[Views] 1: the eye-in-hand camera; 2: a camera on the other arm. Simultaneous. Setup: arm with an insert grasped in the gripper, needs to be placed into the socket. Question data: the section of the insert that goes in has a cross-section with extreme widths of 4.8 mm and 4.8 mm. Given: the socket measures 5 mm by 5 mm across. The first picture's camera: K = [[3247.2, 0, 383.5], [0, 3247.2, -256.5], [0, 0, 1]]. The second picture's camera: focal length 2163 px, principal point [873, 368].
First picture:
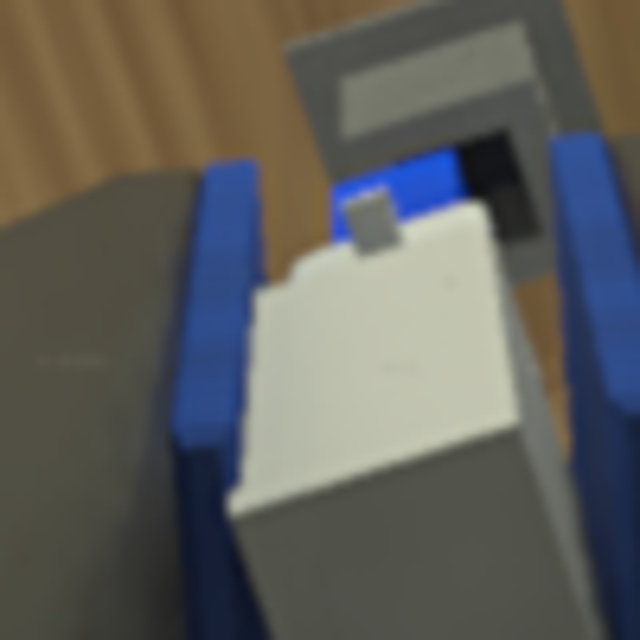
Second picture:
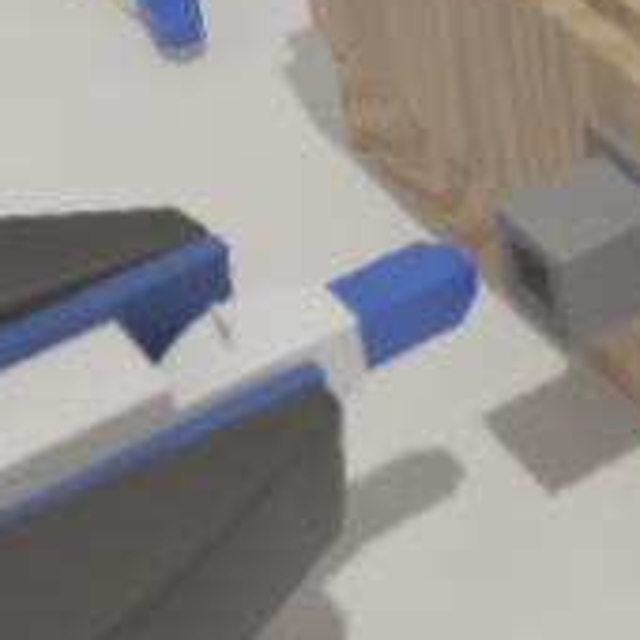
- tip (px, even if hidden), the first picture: [409, 206]
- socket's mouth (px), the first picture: [468, 199]
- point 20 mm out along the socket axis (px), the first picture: [492, 371]
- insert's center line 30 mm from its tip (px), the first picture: [432, 502]
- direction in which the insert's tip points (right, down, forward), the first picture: [-0.02, -0.16, 0.99]
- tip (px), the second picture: [467, 268]
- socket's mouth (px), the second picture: [532, 278]
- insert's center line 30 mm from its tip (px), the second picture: [71, 464]
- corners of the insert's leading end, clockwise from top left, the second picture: [456, 246], [475, 264], [479, 290], [460, 272]
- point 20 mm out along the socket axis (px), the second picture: [284, 403]
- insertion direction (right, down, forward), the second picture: [0.76, -0.44, 0.48]
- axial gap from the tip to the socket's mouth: 4 mm
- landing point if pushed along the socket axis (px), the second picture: [513, 245]
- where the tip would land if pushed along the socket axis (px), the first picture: [407, 178]

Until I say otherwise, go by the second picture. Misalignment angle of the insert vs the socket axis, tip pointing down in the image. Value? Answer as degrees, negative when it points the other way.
0

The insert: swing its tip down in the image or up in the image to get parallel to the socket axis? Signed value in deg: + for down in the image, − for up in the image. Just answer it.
0

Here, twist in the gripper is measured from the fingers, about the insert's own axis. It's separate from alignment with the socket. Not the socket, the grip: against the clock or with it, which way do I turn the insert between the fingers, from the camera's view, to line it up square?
with

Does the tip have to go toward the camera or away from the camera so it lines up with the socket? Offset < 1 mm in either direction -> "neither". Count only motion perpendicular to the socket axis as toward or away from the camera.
neither

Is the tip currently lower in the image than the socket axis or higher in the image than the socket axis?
higher
